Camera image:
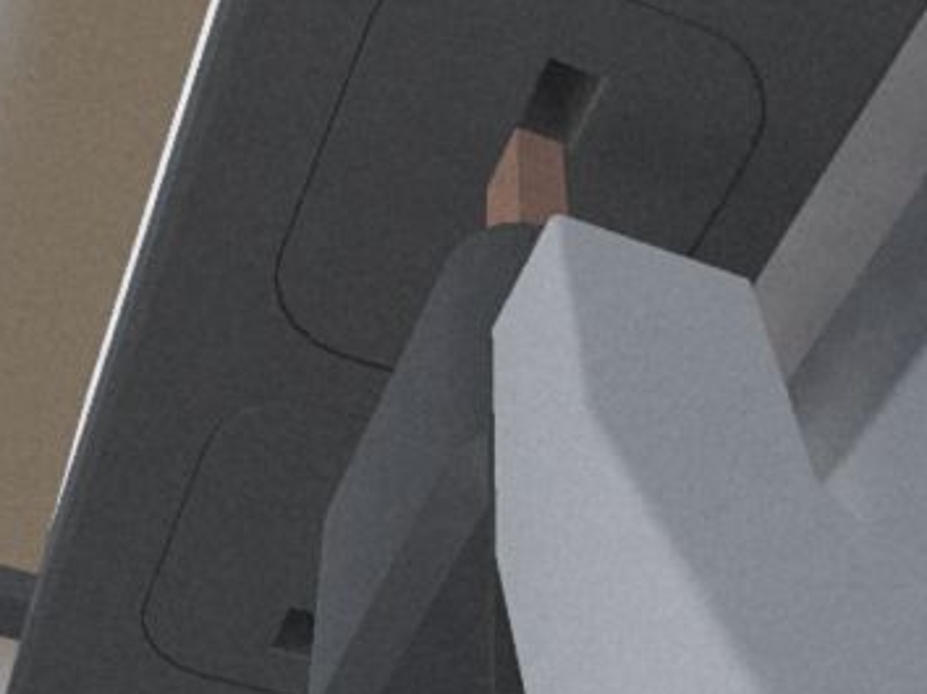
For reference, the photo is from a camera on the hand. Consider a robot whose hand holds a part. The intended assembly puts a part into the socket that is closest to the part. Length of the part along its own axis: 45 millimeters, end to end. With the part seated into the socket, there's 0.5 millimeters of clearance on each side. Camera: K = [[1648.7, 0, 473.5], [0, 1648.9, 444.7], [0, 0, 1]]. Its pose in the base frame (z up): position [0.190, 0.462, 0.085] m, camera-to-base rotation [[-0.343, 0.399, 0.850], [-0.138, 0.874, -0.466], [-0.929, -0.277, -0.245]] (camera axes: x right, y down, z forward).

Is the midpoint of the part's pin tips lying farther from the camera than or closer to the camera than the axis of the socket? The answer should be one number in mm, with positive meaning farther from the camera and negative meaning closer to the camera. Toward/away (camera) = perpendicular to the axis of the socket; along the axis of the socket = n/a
0
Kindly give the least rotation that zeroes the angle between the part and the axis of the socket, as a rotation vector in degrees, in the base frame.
[0, 0, 0]
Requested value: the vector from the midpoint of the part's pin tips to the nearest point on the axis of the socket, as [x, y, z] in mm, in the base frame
[-1.5, -0.6, -3.0]
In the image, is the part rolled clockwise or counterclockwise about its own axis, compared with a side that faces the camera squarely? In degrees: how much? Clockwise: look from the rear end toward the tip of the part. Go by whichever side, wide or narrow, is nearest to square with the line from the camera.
Clockwise, 22°
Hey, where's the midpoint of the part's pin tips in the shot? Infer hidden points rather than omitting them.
(473, 265)
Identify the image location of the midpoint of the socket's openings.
(510, 205)
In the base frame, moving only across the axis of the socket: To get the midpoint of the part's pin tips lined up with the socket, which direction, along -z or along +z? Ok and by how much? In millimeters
-z, 3 mm
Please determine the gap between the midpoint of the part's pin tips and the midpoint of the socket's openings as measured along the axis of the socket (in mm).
9 mm
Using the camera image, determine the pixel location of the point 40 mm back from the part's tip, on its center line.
(473, 607)
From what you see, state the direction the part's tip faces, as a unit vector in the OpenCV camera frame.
[0.00, -0.66, 0.75]
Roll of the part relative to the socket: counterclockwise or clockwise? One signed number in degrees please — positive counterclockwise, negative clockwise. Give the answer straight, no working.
0
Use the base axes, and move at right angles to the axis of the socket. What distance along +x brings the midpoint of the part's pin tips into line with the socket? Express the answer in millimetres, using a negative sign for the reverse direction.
-1
